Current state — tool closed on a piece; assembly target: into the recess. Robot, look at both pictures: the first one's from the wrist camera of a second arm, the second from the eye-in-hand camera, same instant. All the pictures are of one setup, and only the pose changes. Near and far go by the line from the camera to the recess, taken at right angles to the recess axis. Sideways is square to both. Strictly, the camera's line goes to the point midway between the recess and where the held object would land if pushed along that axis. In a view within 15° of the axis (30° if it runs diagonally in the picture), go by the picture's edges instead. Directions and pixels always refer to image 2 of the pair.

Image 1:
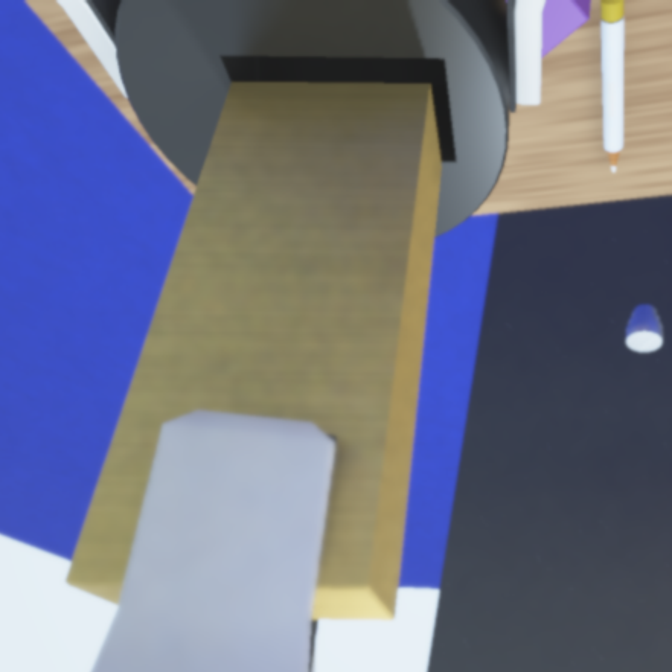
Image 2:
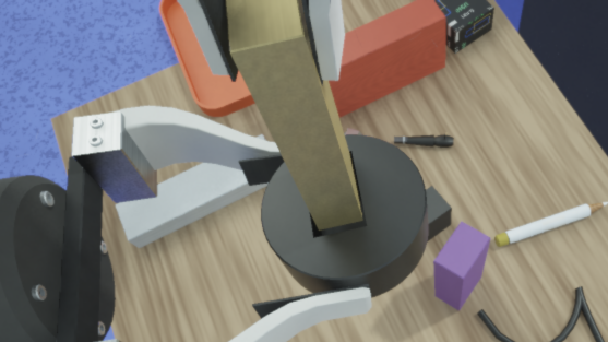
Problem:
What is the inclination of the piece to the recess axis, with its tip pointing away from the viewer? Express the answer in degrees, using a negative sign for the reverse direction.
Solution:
0
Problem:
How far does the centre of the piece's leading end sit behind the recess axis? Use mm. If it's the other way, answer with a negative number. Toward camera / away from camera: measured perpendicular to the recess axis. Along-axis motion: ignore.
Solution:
-0.7
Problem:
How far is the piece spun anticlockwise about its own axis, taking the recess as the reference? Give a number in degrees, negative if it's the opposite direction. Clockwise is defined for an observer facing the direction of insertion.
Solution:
0
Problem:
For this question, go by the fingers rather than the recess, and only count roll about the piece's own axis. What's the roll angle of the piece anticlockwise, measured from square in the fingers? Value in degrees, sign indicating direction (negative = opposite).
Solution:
15
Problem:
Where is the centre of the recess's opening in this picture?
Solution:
(333, 192)
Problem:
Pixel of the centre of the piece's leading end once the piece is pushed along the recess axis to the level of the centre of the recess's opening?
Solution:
(336, 193)

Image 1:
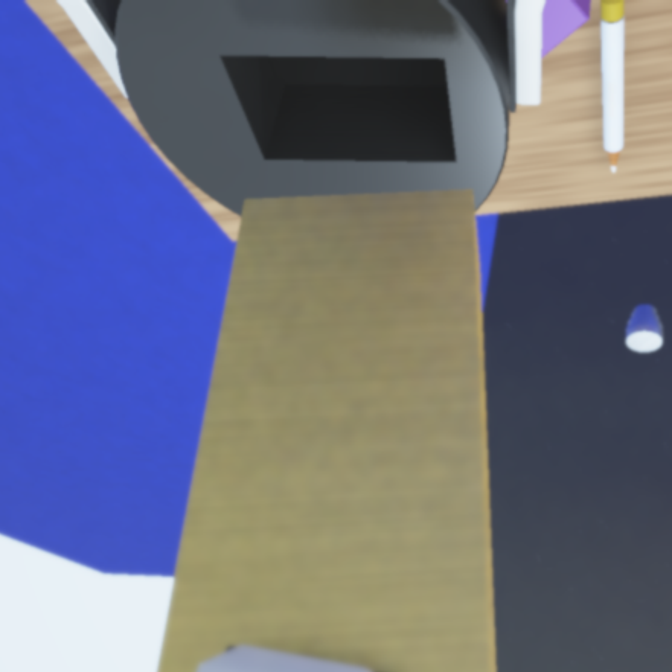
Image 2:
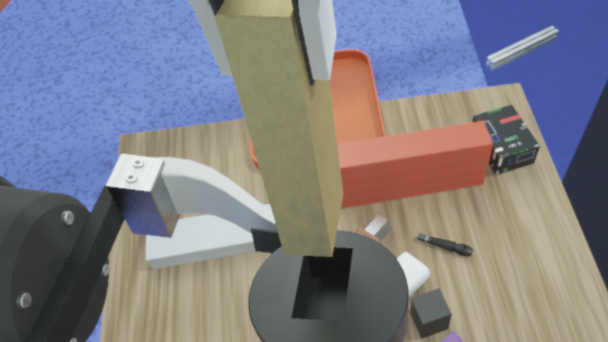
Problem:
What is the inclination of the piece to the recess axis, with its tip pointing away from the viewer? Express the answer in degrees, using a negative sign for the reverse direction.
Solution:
-5
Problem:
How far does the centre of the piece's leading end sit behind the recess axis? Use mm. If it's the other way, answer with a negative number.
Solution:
6.7
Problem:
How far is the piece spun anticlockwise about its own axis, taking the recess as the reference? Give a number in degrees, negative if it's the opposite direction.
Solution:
0
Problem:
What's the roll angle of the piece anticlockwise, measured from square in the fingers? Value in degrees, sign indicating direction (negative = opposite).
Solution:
0
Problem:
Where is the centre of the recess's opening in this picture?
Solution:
(323, 281)
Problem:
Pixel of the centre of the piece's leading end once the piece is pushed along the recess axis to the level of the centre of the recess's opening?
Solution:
(324, 265)

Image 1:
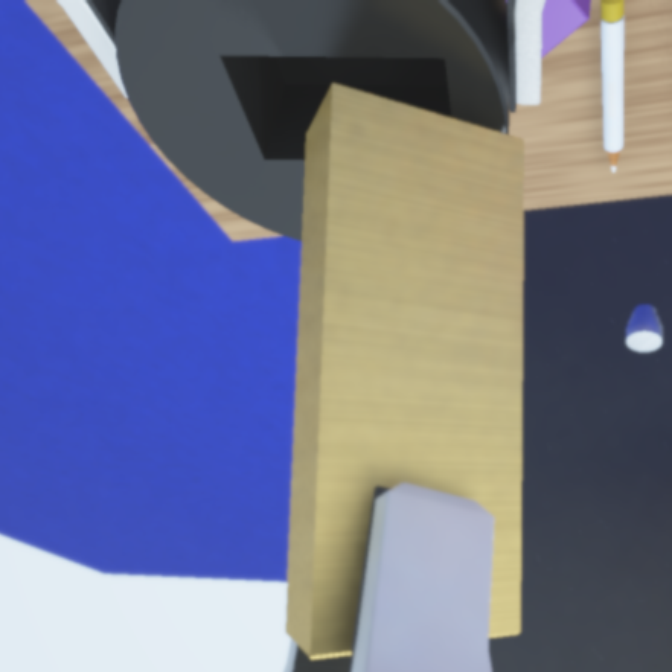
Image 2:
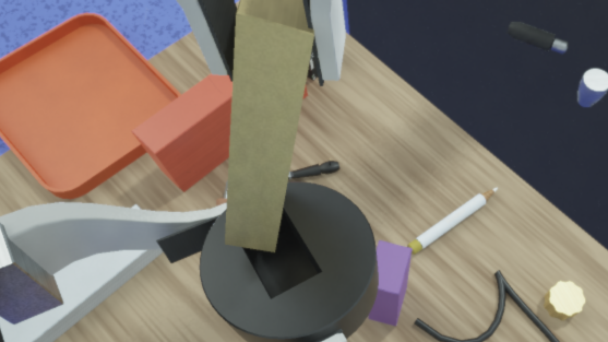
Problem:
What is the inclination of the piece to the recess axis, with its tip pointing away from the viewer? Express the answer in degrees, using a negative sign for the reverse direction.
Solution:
-2
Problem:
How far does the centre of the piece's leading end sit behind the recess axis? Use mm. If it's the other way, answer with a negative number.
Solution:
10.9
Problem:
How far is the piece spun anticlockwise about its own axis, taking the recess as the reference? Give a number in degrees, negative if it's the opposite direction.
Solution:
-30
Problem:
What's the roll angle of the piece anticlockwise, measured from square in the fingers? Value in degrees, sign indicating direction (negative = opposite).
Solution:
6
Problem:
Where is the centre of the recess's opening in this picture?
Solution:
(275, 247)
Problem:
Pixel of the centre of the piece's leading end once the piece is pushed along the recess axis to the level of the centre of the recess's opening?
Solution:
(259, 223)

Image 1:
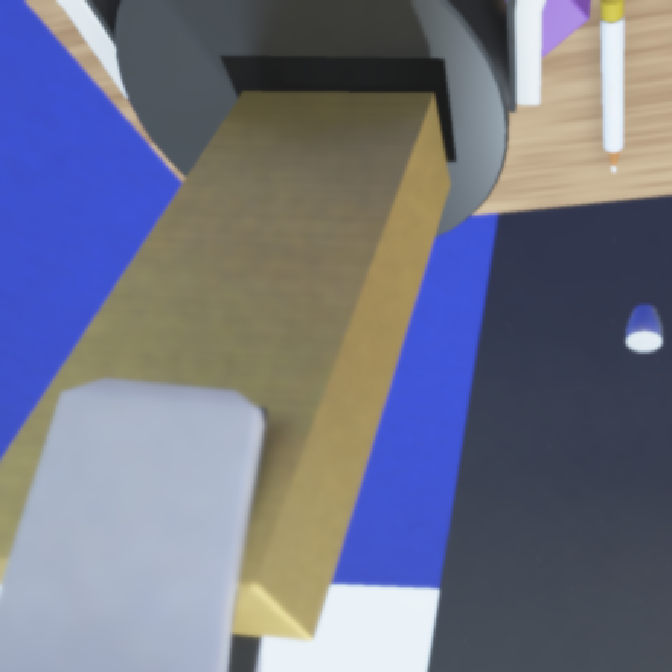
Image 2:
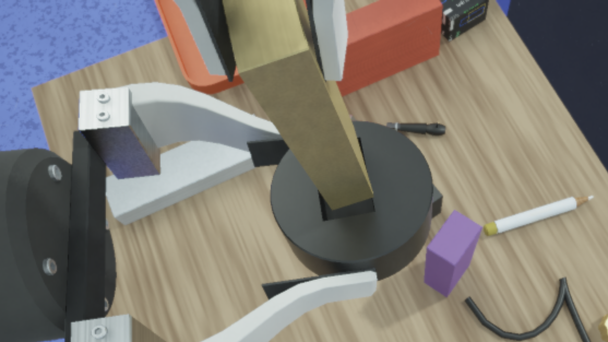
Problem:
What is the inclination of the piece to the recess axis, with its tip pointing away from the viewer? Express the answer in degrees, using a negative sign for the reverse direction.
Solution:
6
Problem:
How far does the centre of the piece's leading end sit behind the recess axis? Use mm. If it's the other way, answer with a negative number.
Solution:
0.9
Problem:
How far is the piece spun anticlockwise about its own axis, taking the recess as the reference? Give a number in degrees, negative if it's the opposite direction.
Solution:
4
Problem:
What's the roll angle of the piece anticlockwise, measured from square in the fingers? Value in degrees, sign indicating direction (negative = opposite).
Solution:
19
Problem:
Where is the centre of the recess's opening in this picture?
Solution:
(342, 177)
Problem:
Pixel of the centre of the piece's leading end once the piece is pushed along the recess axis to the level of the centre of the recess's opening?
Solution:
(345, 174)

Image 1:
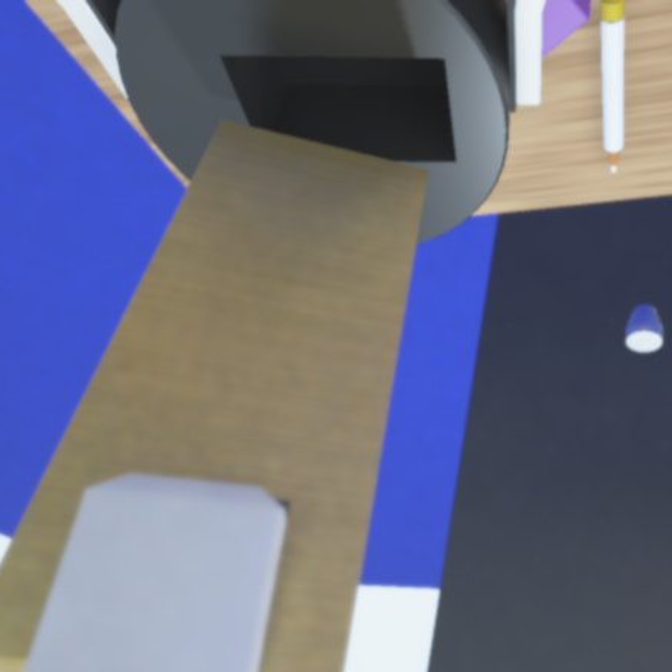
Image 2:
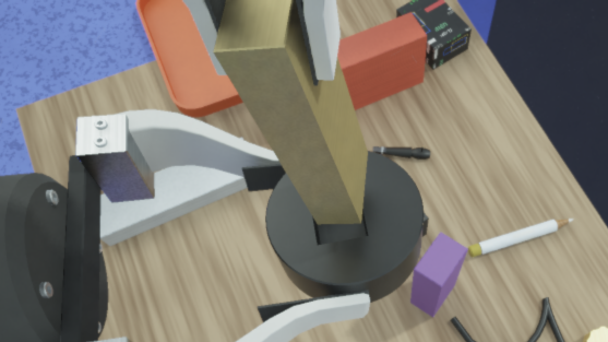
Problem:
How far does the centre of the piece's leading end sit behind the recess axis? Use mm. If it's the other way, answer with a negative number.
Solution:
-2.3
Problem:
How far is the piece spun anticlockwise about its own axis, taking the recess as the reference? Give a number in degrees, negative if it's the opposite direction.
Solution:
-15
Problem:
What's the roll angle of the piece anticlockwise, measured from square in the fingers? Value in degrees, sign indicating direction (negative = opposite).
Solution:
0
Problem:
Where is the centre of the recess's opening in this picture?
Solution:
(335, 203)
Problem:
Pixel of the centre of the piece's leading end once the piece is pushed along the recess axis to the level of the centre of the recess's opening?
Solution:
(346, 206)

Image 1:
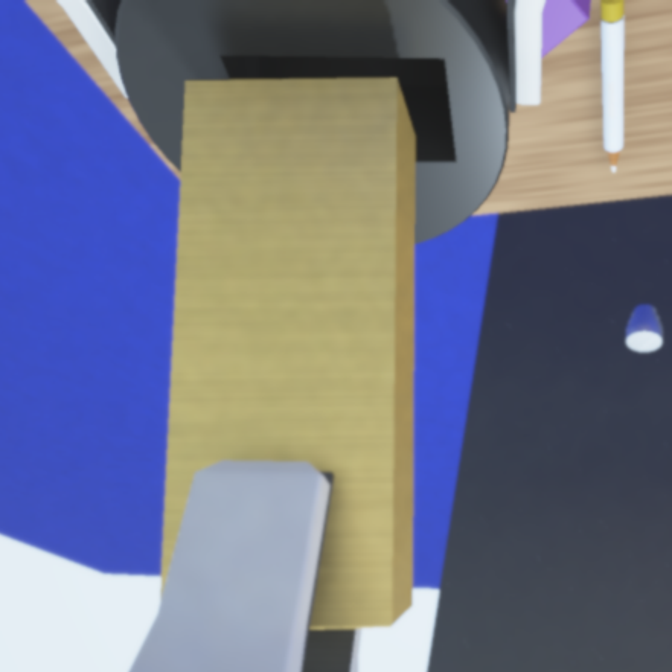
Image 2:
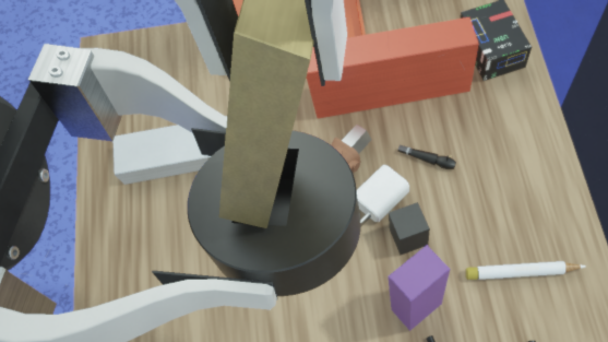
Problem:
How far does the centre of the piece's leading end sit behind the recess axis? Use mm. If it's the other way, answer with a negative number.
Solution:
-1.8
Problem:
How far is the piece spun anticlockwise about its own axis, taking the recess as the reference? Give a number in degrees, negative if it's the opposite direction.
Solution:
0
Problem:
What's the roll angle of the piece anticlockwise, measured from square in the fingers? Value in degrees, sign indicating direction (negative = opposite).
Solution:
0
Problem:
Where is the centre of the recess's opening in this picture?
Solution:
(266, 184)
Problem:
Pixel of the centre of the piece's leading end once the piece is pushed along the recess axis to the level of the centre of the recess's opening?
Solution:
(254, 194)
